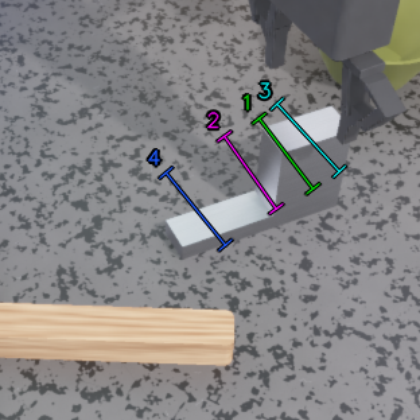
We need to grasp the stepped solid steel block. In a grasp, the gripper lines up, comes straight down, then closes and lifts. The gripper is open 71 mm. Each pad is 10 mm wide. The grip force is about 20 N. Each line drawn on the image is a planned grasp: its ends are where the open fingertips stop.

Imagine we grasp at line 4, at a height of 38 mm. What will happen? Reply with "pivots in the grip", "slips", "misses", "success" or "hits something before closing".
misses
